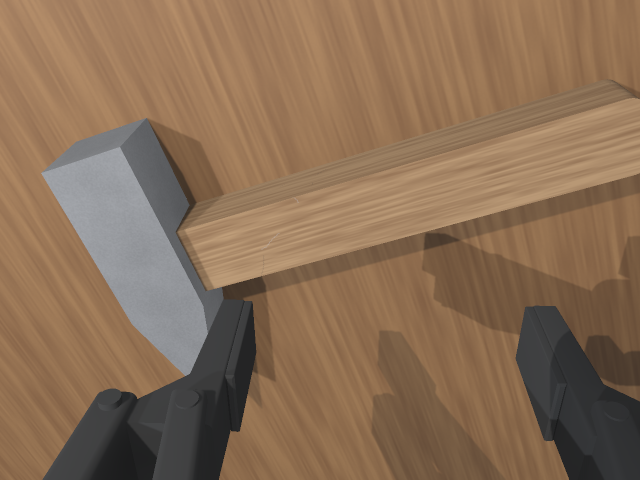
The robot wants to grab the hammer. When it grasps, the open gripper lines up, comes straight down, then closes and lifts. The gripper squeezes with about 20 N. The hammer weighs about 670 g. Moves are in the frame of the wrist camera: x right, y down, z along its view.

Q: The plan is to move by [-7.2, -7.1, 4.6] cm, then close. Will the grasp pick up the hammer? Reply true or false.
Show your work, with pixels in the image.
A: Open fingertips: [51, 89] and [251, 90]
Their height above the table: 1.7 cm
Way in: clear.
Between the pads: nothing. They close 0.7 cm to the side of it.
Answer: false

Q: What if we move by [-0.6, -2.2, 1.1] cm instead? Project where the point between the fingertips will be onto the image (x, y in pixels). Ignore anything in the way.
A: [358, 243]
